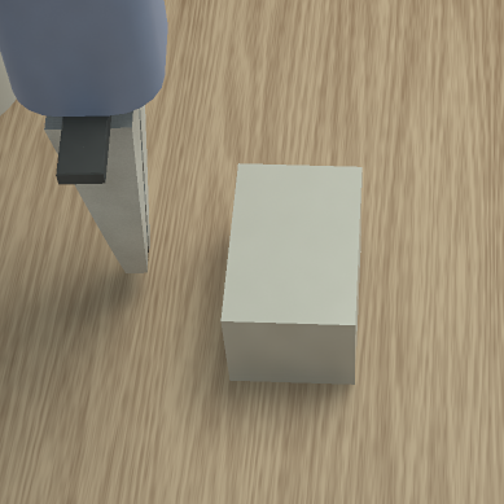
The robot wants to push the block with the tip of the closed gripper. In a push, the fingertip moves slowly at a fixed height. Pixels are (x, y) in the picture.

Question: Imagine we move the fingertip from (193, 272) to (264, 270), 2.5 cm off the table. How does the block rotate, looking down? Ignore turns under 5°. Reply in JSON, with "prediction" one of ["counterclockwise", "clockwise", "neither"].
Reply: {"prediction": "neither"}

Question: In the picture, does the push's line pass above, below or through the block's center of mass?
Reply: Through it

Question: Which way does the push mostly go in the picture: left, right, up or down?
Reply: right
